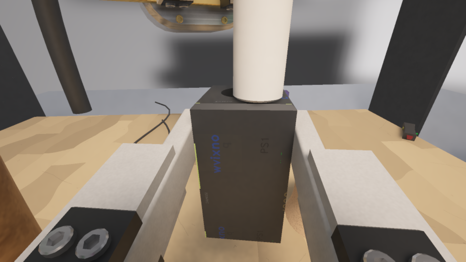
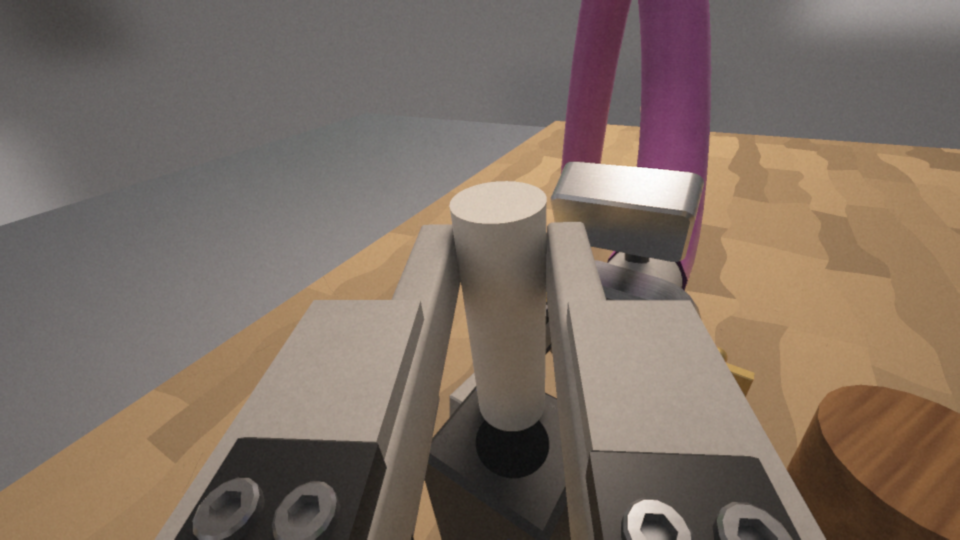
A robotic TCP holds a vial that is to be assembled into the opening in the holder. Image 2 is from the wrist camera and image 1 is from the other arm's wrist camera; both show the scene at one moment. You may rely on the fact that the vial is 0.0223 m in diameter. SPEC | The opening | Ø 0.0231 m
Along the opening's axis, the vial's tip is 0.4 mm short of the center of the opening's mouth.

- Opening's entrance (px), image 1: (243, 91)
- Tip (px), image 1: (257, 96)
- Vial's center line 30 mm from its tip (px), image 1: (261, 22)
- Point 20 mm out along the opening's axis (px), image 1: (243, 50)
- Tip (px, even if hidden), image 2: (511, 402)
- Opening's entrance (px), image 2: (512, 441)
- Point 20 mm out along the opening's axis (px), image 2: (511, 401)
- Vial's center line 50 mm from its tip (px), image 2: (503, 287)
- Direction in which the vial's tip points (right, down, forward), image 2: [0.09, 0.82, 0.57]
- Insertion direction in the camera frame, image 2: [0.06, 0.82, 0.57]
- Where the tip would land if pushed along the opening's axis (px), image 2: (511, 403)
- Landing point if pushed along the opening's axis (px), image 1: (257, 97)

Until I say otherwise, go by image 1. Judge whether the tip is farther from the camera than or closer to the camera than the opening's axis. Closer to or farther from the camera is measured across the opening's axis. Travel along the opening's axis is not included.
Closer

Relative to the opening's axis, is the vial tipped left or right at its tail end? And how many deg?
Right, 1°

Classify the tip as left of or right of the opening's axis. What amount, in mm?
Right, 6.9 mm

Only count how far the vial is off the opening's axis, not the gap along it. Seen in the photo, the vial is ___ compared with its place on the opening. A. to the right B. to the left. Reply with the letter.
A
